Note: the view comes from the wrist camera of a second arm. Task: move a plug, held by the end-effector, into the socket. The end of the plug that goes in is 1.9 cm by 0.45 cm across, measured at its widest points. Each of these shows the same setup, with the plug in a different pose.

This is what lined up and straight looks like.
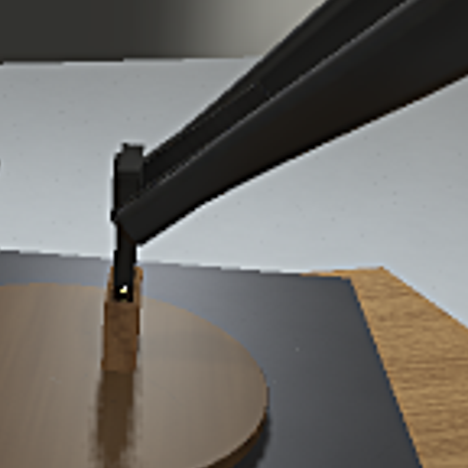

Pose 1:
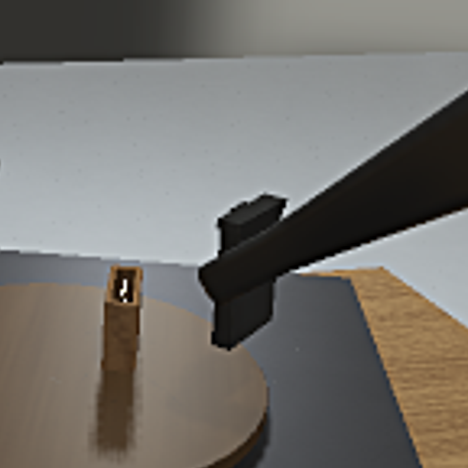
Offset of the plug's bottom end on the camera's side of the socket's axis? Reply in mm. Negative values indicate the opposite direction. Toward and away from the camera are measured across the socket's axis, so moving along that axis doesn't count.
19.3
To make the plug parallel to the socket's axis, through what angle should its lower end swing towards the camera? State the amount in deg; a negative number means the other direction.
0
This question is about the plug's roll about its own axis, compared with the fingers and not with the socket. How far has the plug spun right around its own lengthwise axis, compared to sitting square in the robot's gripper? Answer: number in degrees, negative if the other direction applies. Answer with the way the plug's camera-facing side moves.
2
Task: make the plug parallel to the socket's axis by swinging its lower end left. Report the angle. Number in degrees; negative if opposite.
0
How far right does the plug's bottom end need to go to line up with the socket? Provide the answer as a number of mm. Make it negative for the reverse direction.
-26.2
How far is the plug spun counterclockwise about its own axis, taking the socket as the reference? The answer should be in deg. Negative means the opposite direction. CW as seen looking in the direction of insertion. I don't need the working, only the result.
-30
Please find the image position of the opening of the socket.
[124, 284]
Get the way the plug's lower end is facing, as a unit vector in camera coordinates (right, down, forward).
[-0.02, 0.96, 0.27]
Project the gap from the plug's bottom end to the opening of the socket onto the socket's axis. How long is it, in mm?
0.1 mm

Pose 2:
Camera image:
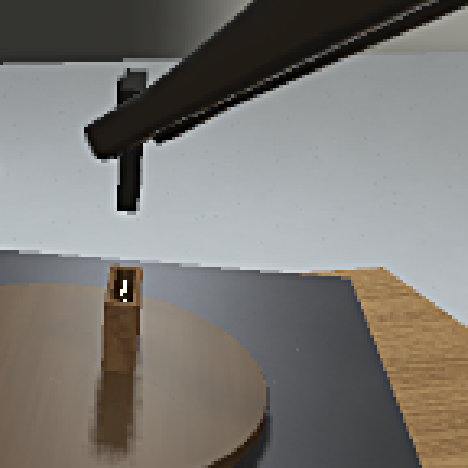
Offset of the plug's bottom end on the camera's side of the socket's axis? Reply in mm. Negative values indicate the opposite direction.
-0.1
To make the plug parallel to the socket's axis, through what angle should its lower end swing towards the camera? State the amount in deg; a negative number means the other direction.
0
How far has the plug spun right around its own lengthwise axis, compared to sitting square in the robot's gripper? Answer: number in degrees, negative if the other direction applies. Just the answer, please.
30
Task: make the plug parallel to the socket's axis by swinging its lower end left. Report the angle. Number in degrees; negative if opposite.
0
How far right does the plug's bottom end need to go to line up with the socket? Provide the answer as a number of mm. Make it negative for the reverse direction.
0.0
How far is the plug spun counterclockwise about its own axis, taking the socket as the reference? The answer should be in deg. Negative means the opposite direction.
0
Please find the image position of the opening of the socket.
[124, 284]
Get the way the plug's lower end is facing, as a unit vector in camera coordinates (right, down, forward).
[-0.01, 0.96, 0.28]
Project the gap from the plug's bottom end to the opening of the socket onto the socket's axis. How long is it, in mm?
21.1 mm

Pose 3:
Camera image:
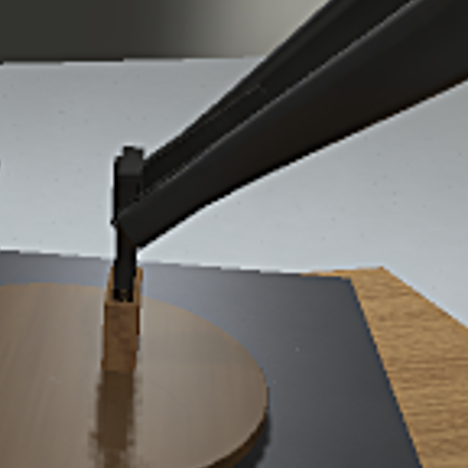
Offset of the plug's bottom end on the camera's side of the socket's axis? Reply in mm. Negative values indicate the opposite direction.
0.0
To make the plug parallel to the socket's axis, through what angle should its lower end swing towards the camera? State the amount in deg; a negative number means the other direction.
0
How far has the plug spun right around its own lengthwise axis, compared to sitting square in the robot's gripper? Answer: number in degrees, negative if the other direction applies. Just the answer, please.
0
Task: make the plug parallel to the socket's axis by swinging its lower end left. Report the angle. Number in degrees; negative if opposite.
0
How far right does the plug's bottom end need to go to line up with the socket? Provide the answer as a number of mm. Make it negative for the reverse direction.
-0.1
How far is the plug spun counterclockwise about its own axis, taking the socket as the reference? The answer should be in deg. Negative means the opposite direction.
0
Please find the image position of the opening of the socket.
[124, 284]
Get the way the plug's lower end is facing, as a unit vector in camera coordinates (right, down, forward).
[-0.02, 0.96, 0.28]
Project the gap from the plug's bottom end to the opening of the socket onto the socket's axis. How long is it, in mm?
2.6 mm

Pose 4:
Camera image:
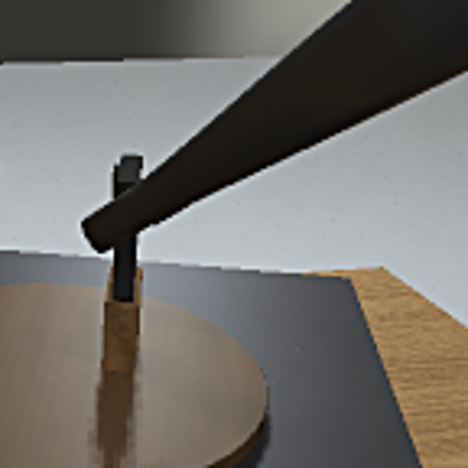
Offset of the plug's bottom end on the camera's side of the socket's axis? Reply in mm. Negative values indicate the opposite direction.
0.0
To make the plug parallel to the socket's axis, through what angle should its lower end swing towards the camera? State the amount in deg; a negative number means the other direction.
0
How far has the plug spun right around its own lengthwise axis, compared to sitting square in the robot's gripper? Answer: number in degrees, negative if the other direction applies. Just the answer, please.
29
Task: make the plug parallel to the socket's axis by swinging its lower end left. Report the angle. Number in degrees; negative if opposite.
0
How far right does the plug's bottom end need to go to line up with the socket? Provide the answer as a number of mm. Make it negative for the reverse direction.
0.0
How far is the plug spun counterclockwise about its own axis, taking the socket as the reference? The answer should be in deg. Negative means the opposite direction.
0
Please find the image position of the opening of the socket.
[124, 284]
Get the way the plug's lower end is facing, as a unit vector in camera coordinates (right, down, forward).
[-0.01, 0.96, 0.27]
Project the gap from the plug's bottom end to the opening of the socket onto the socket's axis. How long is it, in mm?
0.7 mm

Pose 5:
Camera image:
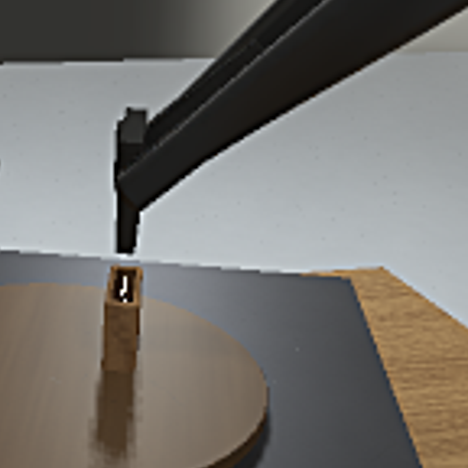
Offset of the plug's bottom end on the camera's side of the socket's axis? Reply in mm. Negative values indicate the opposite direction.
-3.5
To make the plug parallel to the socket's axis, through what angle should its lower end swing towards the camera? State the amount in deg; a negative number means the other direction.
7
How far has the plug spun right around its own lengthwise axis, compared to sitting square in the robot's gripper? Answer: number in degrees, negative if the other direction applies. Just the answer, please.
0
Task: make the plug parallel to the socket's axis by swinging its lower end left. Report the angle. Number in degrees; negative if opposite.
0
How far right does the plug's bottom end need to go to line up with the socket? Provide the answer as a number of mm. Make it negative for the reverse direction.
-0.1
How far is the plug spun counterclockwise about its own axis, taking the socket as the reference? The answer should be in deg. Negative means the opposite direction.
-1
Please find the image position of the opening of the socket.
[124, 284]
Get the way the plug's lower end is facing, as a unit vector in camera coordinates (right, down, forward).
[0.00, 0.92, 0.38]
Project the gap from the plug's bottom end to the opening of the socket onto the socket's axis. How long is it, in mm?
10.9 mm

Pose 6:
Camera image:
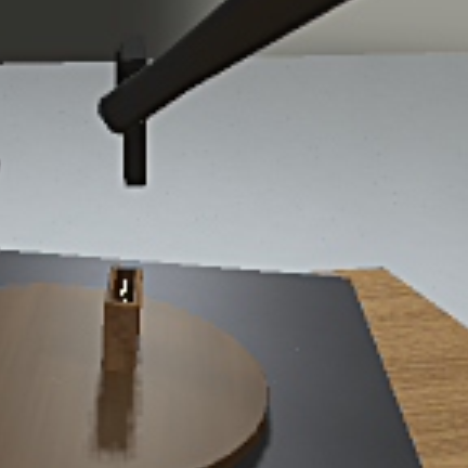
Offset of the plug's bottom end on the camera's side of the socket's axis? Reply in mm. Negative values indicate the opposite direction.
8.8
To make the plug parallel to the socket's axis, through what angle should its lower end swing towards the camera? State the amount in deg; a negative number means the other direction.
4
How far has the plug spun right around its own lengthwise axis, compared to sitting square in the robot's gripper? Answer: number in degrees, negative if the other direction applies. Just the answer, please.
20
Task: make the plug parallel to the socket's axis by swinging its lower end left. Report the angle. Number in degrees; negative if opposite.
3
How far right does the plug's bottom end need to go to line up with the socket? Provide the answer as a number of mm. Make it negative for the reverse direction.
-0.9
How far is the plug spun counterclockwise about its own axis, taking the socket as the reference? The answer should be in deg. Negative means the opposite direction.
4
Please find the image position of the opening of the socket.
[124, 284]
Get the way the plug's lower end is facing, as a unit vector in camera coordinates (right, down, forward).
[0.05, 0.94, 0.33]
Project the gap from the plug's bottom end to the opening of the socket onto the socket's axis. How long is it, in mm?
30.5 mm

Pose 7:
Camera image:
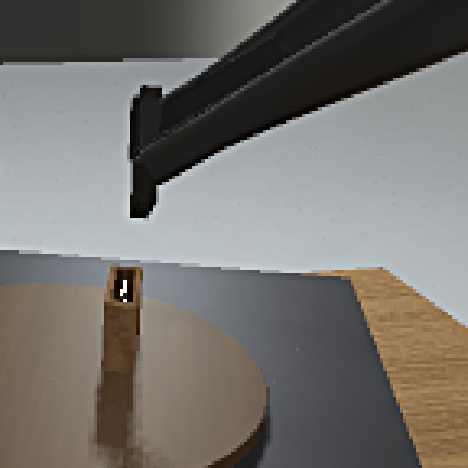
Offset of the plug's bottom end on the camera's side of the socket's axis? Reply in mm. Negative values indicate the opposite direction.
-9.1
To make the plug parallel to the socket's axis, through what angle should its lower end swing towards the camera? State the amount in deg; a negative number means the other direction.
-32
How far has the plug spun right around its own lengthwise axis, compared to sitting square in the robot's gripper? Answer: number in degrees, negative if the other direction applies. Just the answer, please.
6
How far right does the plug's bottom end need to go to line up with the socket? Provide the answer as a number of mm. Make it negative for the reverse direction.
-3.4
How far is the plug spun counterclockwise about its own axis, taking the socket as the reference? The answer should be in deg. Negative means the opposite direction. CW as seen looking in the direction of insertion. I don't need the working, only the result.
7
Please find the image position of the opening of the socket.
[124, 284]
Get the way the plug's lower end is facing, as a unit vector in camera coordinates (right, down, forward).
[-0.08, 0.96, -0.28]
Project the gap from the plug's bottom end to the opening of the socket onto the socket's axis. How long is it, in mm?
15.2 mm
